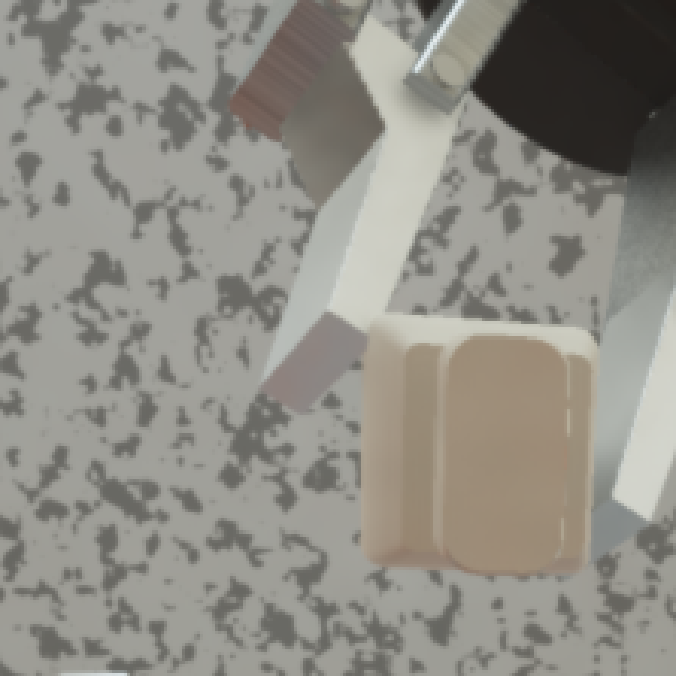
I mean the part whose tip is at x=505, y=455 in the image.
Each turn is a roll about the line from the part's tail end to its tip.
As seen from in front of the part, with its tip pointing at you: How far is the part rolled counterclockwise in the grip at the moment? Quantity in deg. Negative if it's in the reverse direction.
+29

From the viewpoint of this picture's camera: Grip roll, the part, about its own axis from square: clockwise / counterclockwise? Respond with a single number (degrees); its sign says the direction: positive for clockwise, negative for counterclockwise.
-29

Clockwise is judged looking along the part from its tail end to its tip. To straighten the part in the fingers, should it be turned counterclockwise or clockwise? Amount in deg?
Counterclockwise, 29°

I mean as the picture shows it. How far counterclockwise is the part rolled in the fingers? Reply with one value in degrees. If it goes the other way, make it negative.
+29
